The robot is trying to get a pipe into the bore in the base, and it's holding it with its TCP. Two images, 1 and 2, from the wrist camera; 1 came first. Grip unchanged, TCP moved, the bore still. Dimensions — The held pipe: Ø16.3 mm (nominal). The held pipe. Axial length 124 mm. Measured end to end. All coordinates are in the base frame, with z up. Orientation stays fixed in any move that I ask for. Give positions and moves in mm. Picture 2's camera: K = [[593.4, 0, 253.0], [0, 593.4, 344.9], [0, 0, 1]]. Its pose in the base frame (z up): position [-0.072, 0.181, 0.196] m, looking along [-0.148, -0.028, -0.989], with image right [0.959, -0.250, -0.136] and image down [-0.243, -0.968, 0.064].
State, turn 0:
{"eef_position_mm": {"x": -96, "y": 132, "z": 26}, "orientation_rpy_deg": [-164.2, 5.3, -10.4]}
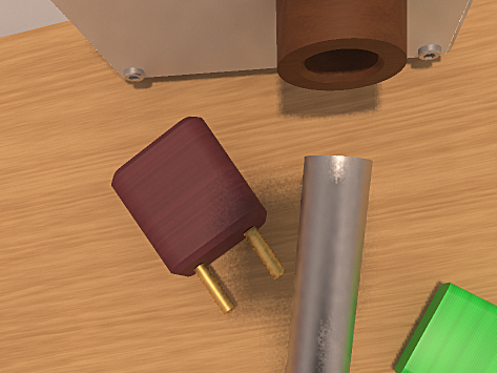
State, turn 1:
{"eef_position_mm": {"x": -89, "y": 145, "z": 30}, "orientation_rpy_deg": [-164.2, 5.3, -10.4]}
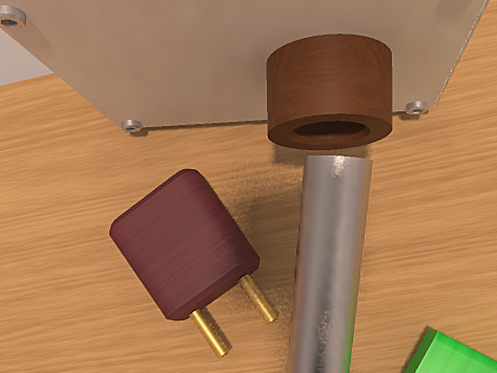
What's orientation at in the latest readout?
[-164.2, 5.3, -10.4]
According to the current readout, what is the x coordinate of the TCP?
-89 mm
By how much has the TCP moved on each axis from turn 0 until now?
{"x": 7, "y": 13, "z": 4}
